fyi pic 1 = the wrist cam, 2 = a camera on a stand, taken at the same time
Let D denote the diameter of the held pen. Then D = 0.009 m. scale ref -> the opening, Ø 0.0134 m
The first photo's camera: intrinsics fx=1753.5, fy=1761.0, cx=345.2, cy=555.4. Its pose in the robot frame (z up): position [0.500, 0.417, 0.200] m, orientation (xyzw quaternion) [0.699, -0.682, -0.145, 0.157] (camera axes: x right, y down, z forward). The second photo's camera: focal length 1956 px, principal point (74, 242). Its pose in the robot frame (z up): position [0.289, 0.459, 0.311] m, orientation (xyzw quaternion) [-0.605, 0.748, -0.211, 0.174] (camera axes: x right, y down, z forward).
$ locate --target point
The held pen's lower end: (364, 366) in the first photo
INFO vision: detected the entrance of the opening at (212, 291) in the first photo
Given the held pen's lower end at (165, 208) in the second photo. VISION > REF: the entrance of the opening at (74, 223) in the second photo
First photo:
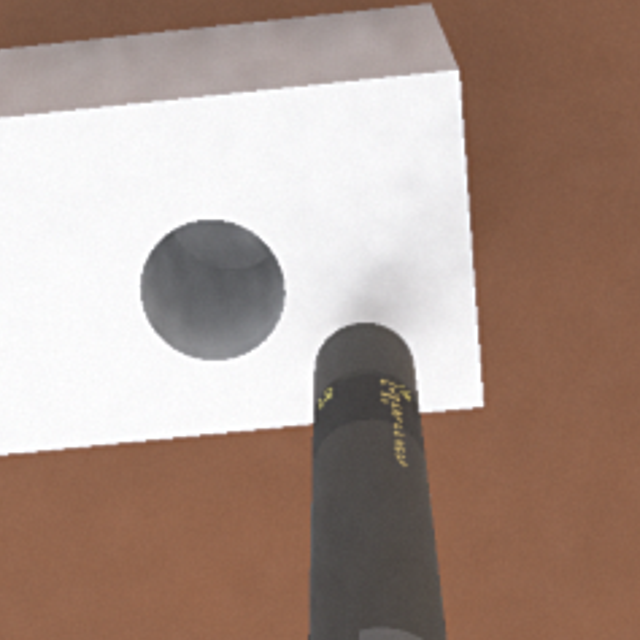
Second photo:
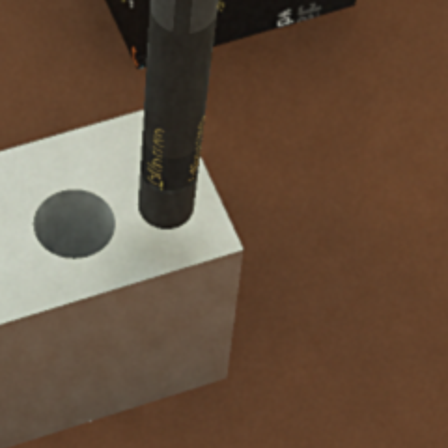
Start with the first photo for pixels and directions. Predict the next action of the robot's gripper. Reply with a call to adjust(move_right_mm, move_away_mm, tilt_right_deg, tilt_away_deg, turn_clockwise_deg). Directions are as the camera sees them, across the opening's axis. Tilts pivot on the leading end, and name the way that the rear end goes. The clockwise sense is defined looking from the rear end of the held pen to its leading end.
adjust(-14.1, -3.9, 0, -3, 0)

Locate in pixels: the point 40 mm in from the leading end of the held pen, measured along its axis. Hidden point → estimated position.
(374, 580)

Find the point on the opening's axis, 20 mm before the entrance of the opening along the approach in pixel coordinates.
(198, 360)

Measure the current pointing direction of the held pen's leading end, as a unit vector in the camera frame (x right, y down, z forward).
[-0.01, -0.46, 0.89]

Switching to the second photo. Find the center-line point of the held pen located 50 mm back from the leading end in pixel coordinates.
(182, 24)

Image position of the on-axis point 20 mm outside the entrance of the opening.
(73, 153)

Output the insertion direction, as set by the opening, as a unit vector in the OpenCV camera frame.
[0.01, 0.53, 0.85]

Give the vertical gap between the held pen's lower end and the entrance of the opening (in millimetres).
7 mm

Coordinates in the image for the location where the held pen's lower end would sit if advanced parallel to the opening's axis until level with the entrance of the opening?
(164, 231)

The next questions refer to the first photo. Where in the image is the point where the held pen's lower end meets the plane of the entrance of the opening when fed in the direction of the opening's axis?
(362, 342)
